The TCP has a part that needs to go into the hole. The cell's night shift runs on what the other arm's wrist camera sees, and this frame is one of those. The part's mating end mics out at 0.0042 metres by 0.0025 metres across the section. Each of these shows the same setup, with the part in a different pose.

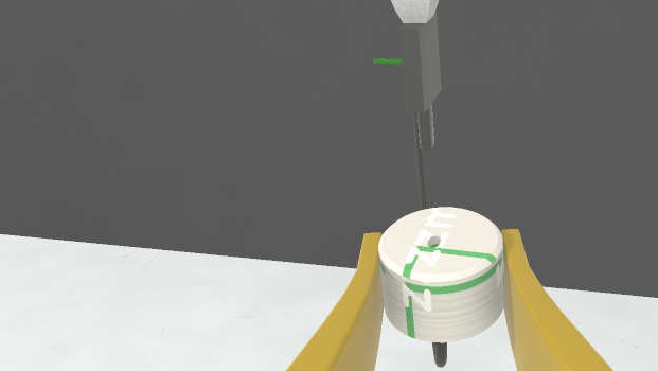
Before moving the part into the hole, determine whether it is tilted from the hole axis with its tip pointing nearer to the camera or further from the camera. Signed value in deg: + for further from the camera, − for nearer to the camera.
0.0
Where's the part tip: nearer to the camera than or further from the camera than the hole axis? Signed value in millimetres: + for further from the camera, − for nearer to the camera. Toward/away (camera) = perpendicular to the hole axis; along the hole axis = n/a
0
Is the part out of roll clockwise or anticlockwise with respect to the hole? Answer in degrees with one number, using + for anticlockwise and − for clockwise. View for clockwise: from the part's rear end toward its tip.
0.0
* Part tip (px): x=427, y=146
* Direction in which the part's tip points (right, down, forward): [0.06, 0.94, 0.33]

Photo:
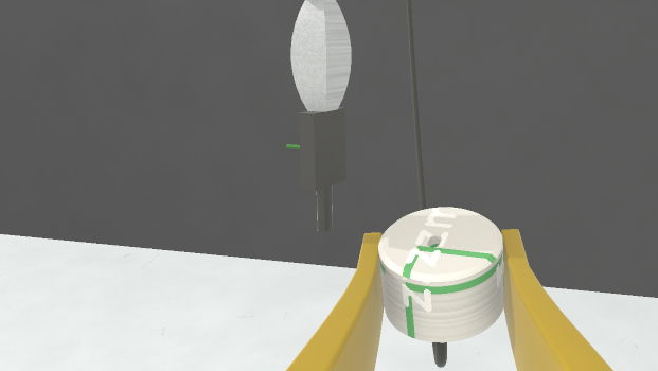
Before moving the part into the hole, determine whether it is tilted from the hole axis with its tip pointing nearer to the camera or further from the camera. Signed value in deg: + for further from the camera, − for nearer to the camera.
-15.8
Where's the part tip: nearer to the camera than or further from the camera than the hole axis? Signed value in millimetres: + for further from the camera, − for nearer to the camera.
+9
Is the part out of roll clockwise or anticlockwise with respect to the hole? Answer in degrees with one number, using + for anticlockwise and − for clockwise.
-8.9
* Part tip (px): x=325, y=229
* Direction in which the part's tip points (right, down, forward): [0.01, 1.00, 0.05]

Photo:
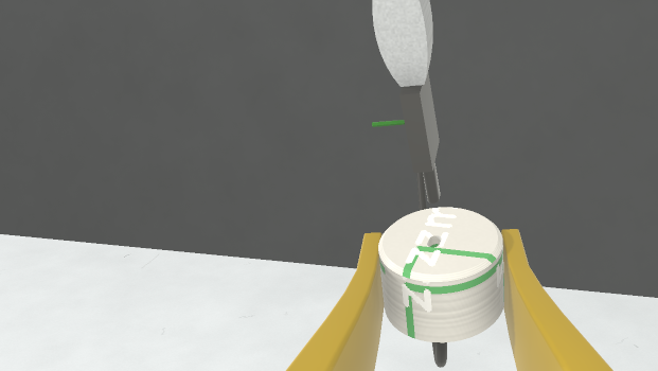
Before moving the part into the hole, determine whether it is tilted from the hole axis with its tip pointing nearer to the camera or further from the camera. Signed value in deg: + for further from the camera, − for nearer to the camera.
+2.3
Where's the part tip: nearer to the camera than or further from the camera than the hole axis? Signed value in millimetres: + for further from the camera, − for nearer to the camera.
-2
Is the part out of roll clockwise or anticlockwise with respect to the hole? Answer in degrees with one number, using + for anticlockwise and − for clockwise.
+9.0
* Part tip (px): x=434, y=198
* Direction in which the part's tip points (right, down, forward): [0.14, 0.92, 0.37]

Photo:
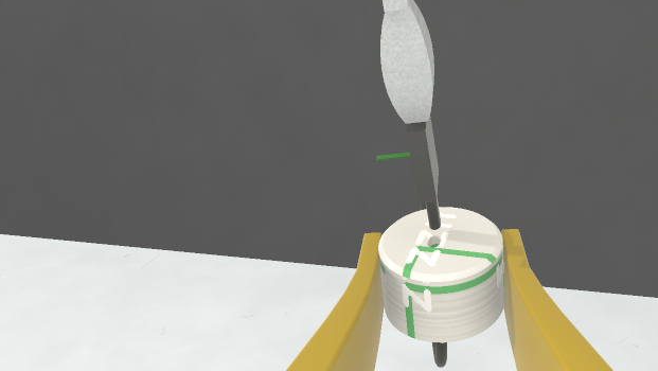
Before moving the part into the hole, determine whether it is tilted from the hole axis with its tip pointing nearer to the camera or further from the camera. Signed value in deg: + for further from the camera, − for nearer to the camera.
+3.9
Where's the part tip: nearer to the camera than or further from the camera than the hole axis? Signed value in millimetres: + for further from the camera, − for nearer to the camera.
+3
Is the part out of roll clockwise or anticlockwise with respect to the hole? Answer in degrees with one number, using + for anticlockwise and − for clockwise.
+13.2
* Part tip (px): x=435, y=224
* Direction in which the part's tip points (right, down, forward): [0.13, 0.91, 0.40]

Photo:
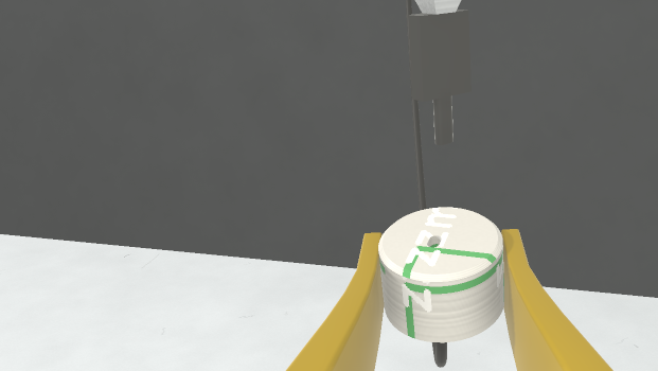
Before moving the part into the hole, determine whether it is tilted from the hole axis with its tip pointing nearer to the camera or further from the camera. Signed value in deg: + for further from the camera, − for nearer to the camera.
-9.0
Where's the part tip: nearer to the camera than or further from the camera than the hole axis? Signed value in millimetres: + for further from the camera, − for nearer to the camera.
+1
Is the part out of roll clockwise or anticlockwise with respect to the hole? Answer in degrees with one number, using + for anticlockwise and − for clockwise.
-36.9
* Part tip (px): x=444, y=142
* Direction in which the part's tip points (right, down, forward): [0.04, 0.98, 0.18]

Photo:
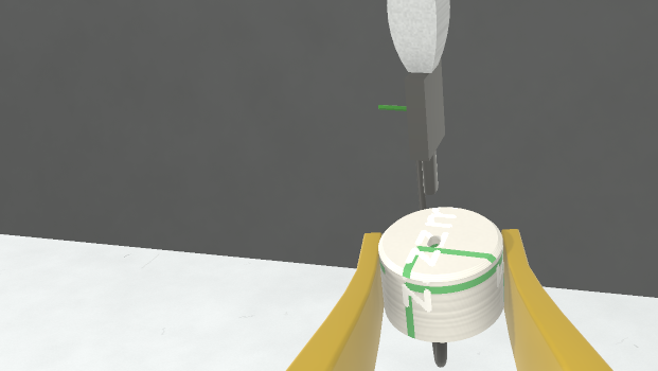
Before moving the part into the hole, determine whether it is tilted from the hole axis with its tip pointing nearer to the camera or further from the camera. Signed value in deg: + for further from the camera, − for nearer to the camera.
0.0
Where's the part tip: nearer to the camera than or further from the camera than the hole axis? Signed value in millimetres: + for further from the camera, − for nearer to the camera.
-2
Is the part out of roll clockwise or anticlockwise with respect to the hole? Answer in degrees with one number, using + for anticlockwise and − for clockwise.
+0.1
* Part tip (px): x=431, y=190
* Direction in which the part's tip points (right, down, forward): [0.05, 0.94, 0.33]

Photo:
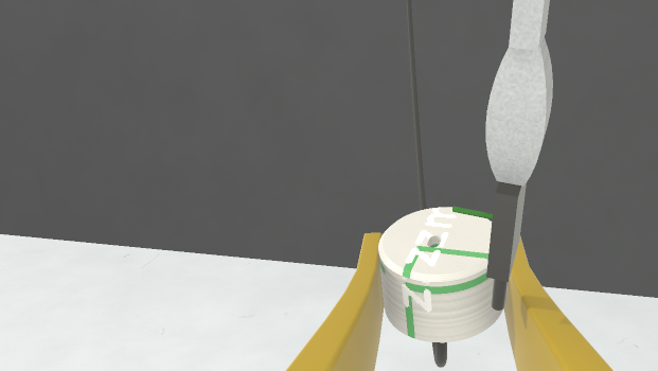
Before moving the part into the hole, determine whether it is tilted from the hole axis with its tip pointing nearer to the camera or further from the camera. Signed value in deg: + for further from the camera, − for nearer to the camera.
+1.8
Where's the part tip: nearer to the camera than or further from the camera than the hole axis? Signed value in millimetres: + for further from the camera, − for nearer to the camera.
-22
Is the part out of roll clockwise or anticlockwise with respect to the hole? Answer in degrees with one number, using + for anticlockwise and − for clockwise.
0.0
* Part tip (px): x=498, y=303
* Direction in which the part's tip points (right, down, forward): [-0.06, 0.93, 0.36]

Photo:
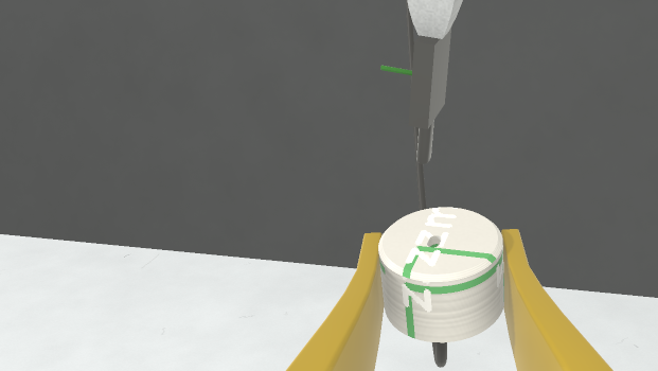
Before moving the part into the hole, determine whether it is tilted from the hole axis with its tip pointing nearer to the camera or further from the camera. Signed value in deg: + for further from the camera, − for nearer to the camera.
+2.9
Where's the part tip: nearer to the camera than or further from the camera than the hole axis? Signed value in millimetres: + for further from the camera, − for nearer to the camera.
-3
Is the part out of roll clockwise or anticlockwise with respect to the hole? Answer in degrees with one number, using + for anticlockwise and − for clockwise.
0.0
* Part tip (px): x=423, y=159
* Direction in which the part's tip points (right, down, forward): [-0.08, 0.93, 0.37]
